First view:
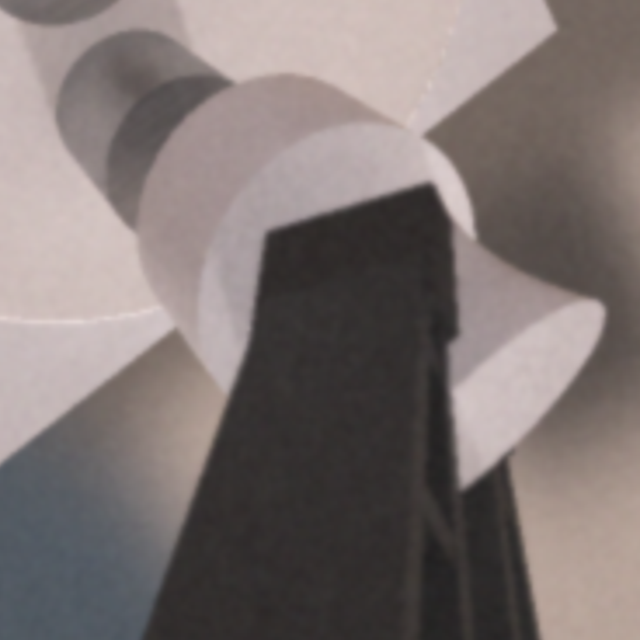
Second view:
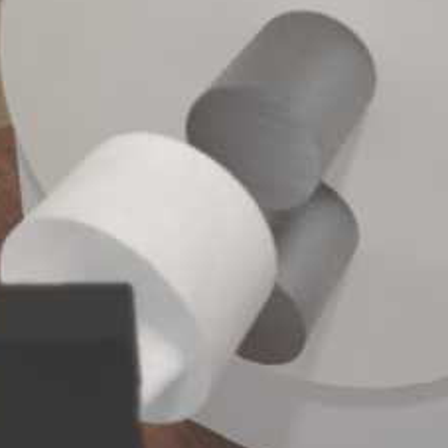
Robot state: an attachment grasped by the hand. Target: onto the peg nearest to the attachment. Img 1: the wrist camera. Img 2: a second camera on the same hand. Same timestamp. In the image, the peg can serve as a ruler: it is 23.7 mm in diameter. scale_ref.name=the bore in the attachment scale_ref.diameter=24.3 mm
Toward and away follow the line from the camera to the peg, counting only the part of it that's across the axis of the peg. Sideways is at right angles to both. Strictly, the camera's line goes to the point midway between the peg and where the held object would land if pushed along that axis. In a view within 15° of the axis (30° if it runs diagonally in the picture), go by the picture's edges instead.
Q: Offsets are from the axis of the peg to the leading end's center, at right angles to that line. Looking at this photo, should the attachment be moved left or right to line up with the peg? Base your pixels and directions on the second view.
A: It should be moved right.

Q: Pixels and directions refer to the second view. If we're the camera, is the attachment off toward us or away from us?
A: away from us

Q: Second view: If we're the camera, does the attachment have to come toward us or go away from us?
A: toward us

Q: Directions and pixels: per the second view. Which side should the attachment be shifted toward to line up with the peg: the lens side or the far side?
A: the lens side
